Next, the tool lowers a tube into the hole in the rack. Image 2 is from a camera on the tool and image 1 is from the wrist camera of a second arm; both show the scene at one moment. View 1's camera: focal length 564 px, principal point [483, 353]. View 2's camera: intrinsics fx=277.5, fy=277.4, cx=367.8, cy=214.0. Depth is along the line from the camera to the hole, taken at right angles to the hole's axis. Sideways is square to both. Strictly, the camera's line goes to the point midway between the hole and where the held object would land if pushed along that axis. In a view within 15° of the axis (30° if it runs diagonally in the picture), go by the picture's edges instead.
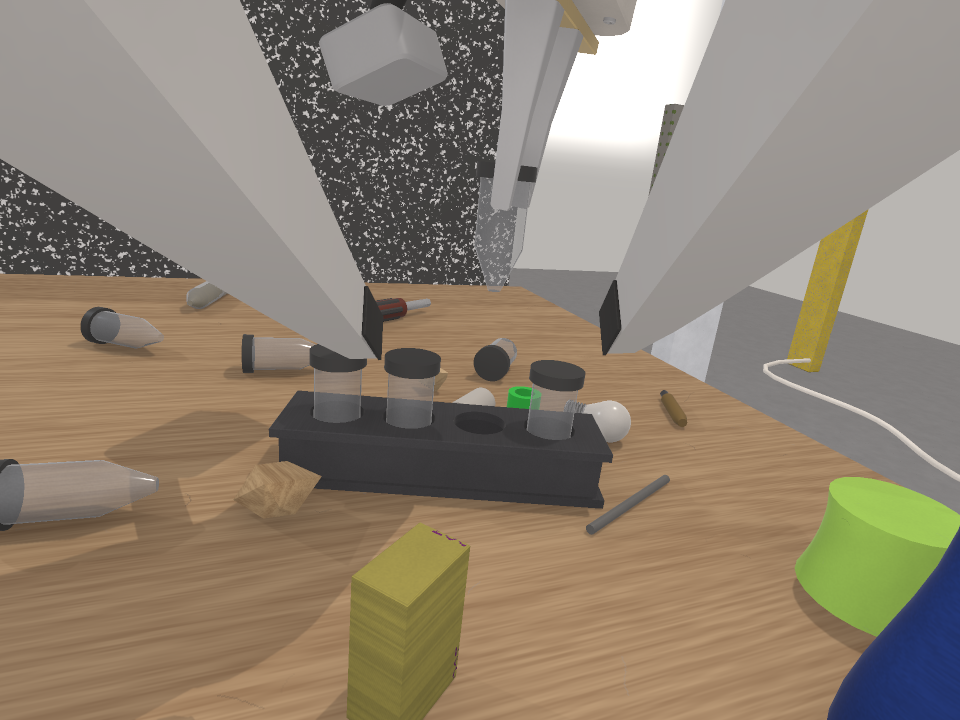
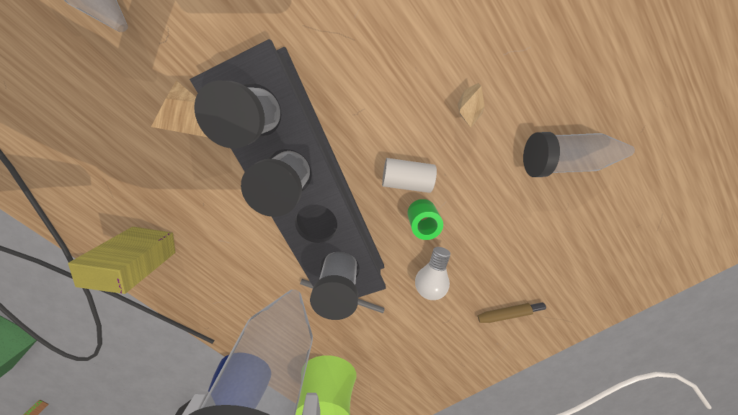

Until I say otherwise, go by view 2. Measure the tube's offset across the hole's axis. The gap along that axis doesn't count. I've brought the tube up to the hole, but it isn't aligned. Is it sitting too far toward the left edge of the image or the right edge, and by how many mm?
The right edge, 2.6 mm

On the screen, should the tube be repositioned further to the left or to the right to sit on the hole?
It should be repositioned further to the left.

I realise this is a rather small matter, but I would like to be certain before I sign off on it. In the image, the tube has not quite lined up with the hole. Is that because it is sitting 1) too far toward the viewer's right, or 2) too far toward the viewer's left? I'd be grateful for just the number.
1

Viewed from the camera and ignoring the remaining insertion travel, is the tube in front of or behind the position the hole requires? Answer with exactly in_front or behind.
in_front

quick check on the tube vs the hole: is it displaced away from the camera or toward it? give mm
toward the camera, 2.3 mm

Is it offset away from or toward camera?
Toward
